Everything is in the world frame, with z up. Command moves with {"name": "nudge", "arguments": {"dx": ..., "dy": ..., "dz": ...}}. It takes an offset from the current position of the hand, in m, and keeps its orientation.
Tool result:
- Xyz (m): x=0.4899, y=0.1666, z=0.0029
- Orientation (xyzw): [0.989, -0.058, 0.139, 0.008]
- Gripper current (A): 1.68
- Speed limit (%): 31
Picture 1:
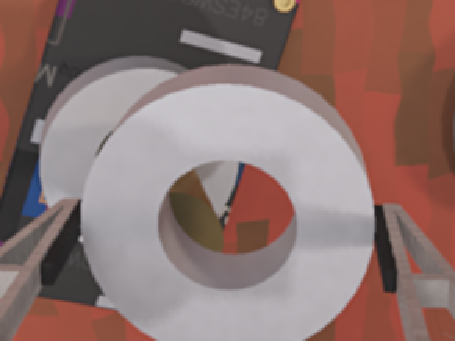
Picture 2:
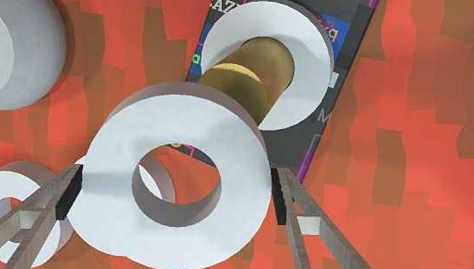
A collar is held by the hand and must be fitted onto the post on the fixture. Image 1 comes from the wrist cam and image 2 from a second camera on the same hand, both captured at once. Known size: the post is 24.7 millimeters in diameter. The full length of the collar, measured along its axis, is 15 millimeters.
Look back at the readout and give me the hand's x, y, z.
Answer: x=0.4899, y=0.1666, z=0.0029
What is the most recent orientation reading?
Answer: [0.989, -0.058, 0.139, 0.008]
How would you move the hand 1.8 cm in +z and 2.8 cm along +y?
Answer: {"name": "nudge", "arguments": {"dx": 0.0000, "dy": 0.0280, "dz": 0.0180}}
